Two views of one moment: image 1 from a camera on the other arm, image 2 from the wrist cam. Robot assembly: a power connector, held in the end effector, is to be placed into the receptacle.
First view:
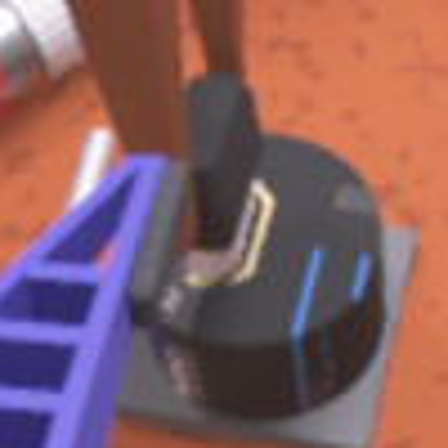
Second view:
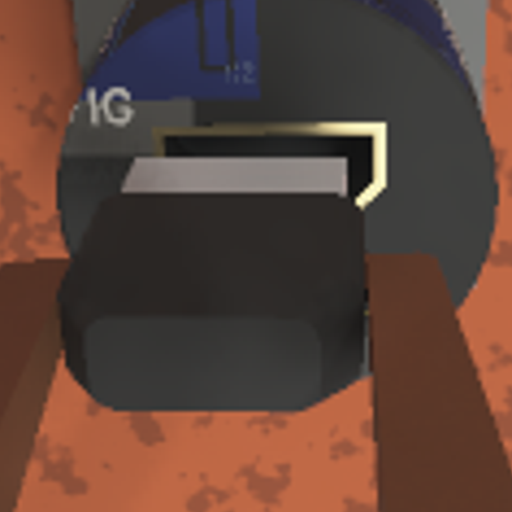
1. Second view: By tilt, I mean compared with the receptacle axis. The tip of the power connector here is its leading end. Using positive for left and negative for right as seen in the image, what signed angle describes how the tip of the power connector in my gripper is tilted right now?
-3°
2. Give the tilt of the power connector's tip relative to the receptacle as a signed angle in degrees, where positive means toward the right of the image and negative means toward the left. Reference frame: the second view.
+3°
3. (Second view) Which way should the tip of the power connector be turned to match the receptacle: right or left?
Left
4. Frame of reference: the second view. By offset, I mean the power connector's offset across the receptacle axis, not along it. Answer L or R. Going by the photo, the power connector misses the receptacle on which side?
L
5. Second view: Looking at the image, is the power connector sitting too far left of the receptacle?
Yes
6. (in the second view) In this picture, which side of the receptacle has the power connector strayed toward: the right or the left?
It has strayed toward the left.
